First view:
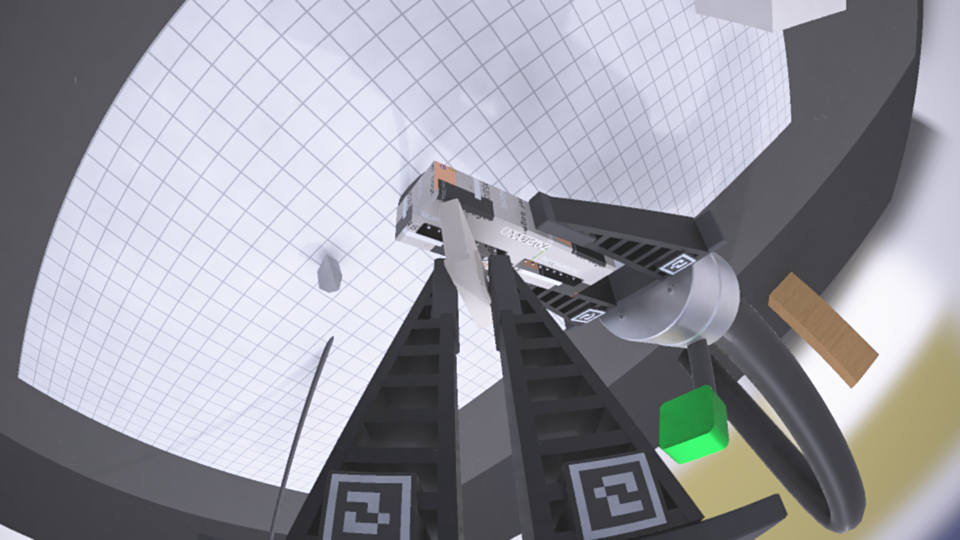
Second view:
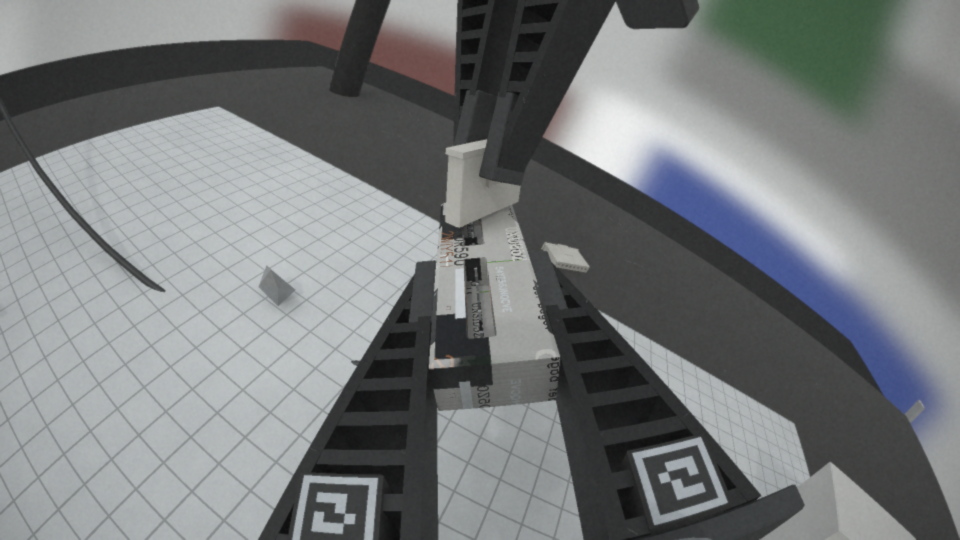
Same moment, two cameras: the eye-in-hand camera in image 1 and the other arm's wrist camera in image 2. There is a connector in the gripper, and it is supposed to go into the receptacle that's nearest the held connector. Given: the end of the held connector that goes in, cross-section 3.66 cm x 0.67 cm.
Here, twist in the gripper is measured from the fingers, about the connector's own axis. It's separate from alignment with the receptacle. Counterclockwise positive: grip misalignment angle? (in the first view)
+14°
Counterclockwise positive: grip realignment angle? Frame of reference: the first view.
-14°
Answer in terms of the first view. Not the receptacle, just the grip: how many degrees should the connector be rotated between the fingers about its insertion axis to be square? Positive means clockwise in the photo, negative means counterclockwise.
14°
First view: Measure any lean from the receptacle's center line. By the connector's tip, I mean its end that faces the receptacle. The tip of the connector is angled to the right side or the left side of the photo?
It is angled to the left side.
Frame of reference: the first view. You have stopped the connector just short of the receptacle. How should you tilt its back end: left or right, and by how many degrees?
Left, 5°
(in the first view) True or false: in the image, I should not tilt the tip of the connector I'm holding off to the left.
True
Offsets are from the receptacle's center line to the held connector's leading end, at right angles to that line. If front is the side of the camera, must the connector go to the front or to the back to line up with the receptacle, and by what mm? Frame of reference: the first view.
To the back, 6 mm.
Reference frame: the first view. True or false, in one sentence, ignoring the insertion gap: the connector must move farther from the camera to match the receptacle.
True, it must move farther from the camera.
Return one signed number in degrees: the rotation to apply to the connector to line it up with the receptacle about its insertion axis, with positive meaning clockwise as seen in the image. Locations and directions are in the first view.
-42
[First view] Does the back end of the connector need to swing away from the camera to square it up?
Yes
